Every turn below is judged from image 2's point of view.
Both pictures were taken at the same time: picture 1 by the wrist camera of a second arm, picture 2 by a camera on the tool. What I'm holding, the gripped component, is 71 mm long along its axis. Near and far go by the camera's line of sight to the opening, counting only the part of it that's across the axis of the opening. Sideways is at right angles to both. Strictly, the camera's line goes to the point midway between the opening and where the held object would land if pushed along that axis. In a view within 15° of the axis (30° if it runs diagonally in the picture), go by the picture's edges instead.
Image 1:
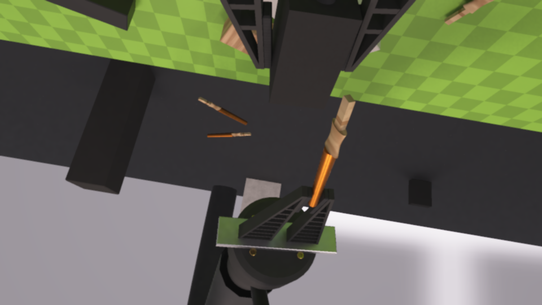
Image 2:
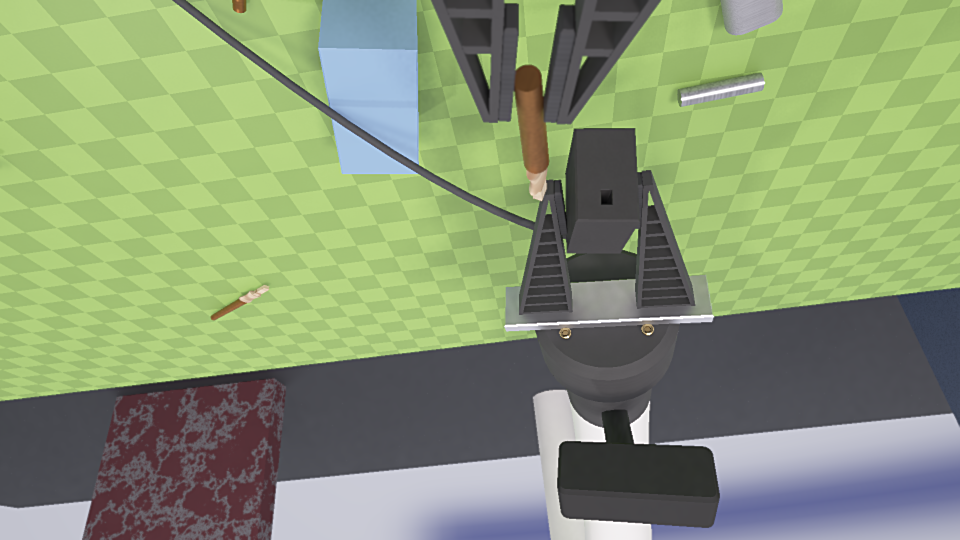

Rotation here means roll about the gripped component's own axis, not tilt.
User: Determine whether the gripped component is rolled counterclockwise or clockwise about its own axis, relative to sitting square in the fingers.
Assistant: clockwise
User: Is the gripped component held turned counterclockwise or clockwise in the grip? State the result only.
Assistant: clockwise
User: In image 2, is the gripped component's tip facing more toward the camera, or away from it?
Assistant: away
